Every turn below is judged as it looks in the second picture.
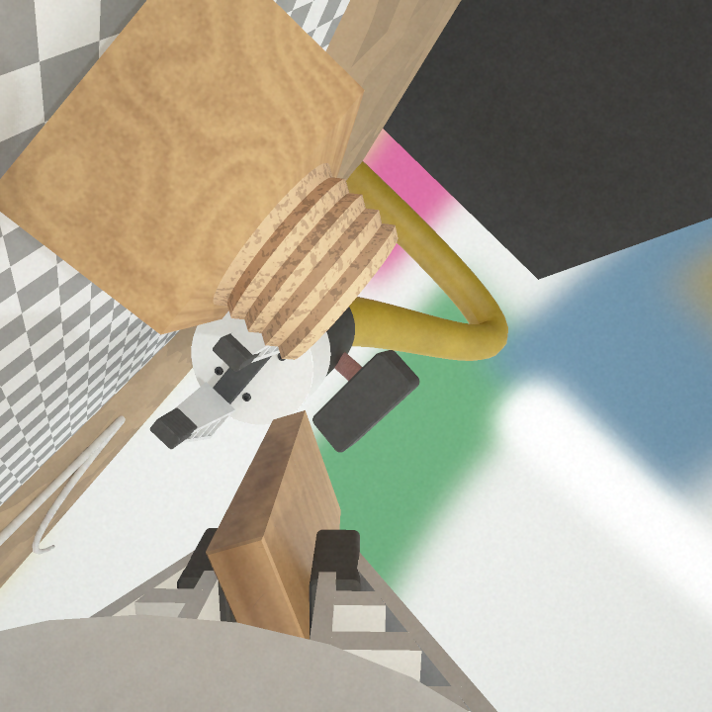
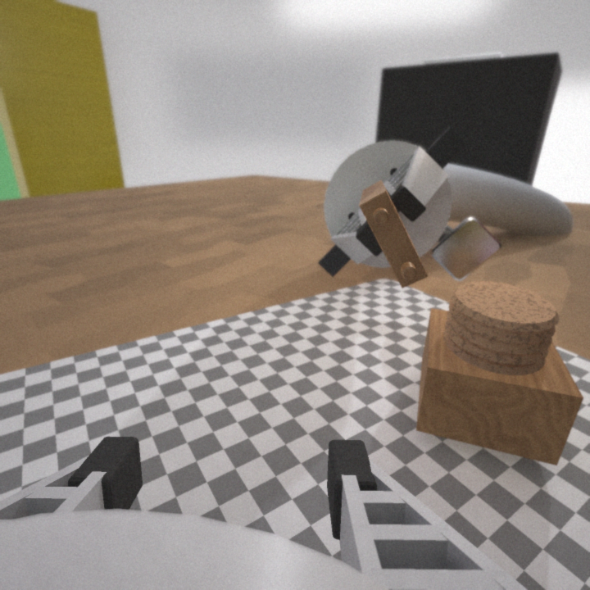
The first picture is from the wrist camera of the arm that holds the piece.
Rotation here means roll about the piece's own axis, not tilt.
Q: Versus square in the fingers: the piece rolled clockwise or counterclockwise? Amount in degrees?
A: 18° clockwise
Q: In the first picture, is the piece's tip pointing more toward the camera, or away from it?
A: Away
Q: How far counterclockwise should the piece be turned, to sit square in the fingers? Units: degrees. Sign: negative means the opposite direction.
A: 18
